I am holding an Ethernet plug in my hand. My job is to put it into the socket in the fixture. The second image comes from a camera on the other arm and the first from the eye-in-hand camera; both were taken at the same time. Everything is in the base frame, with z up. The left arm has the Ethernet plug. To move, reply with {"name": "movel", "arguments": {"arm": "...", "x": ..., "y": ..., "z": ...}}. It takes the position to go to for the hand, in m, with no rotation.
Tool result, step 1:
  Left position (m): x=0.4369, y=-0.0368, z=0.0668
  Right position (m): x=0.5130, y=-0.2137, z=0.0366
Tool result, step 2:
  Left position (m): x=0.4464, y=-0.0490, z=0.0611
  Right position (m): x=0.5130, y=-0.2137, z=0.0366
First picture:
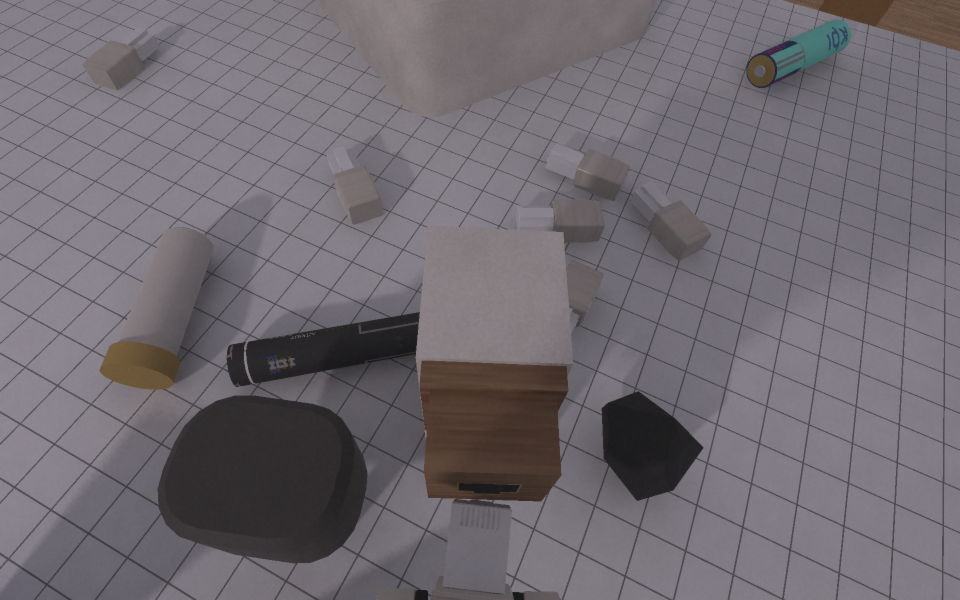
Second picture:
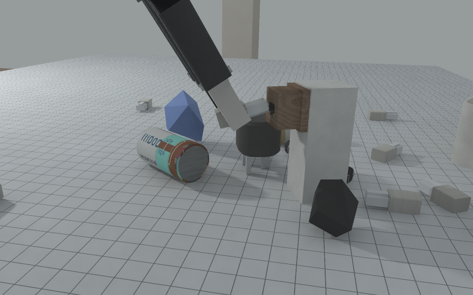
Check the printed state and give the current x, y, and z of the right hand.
x=0.5130, y=-0.2137, z=0.0366
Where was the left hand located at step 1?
x=0.4369, y=-0.0368, z=0.0668
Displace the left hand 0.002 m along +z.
{"name": "movel", "arguments": {"arm": "left", "x": 0.4464, "y": -0.0490, "z": 0.0631}}
